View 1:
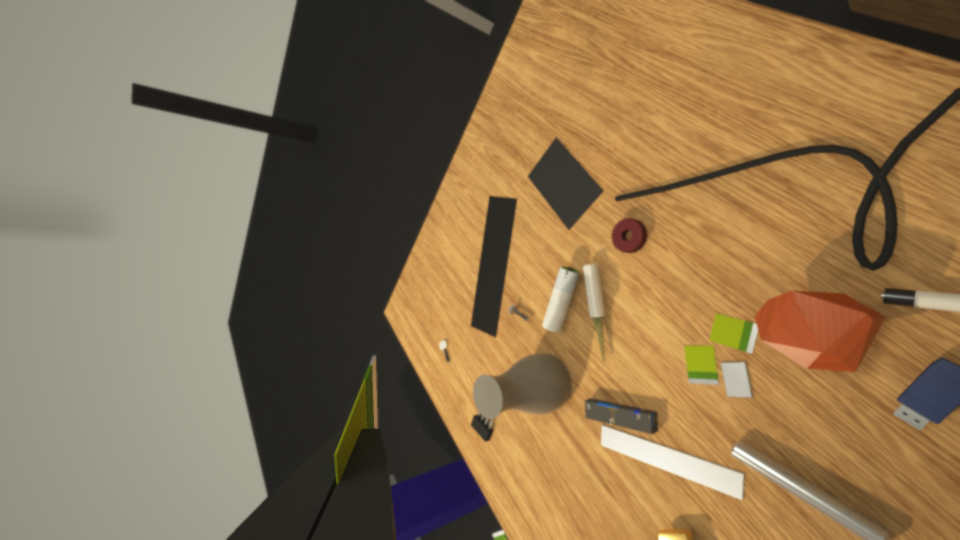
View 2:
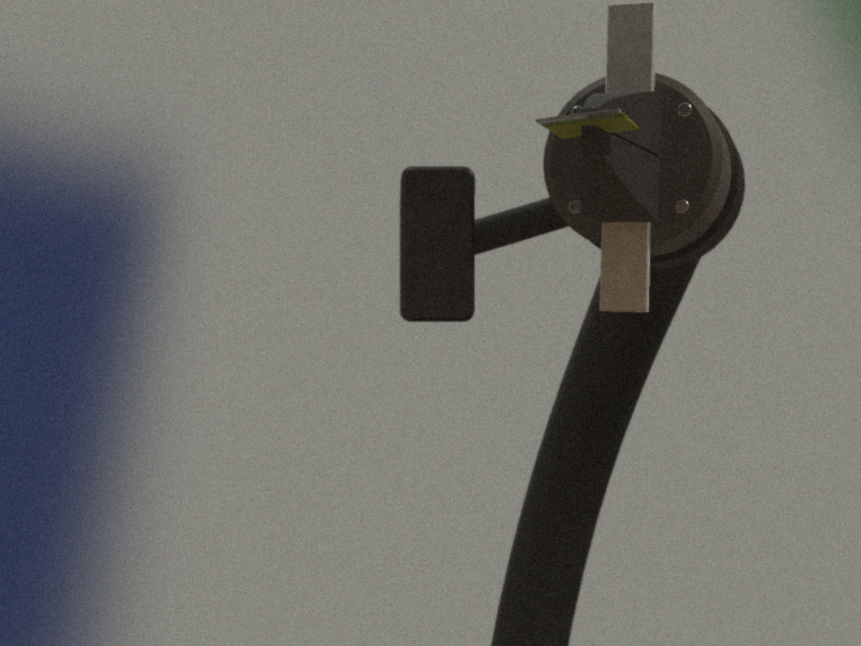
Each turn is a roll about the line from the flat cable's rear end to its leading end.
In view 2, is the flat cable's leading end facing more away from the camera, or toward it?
toward
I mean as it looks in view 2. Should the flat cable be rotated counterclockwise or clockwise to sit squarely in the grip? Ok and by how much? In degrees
5.7° clockwise
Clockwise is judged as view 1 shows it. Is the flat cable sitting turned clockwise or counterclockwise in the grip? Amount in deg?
5.7° clockwise
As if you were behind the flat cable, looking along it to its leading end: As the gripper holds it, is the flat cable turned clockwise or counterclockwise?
clockwise
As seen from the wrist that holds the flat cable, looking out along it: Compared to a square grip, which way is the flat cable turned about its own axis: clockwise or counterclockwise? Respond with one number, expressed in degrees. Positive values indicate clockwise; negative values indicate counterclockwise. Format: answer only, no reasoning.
5.7
